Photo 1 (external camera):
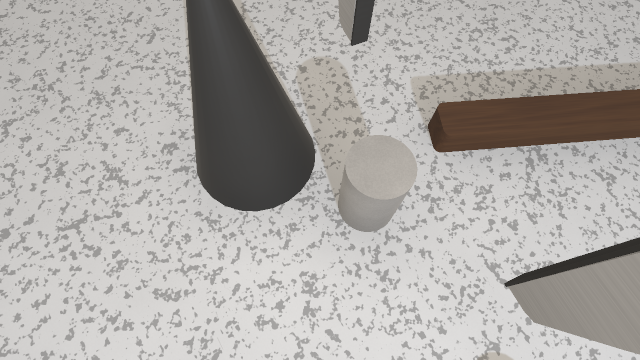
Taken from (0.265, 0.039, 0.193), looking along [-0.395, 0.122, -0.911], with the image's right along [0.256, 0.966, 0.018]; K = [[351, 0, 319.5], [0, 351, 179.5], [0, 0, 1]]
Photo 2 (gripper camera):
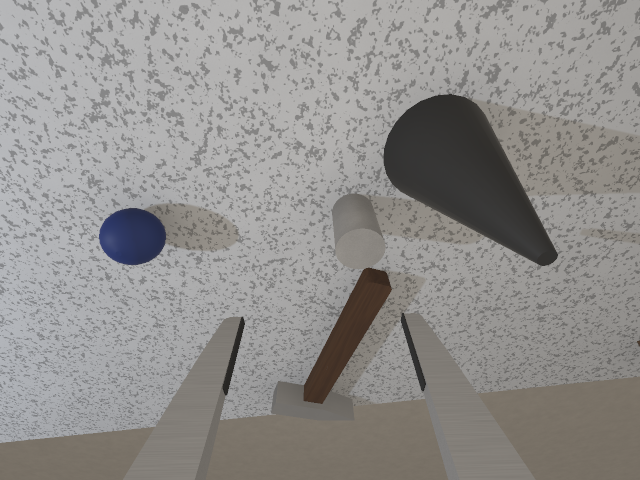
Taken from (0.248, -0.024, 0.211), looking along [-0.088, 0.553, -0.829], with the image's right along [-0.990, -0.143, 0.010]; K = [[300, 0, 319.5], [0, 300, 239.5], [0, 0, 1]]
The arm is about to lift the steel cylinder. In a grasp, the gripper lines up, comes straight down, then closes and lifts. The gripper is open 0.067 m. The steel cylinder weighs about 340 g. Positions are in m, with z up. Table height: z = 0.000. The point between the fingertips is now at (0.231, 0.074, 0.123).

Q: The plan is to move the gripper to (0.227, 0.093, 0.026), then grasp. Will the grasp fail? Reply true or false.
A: true

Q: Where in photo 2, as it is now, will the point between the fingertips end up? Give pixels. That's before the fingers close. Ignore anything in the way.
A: (322, 233)

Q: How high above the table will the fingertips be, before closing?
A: 0.026 m

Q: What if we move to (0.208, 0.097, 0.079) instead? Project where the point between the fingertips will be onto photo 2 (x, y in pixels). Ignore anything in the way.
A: (354, 290)

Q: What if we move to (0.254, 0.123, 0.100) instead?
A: (271, 340)

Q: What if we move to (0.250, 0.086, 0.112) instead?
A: (279, 312)

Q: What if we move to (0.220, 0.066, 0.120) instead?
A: (352, 301)
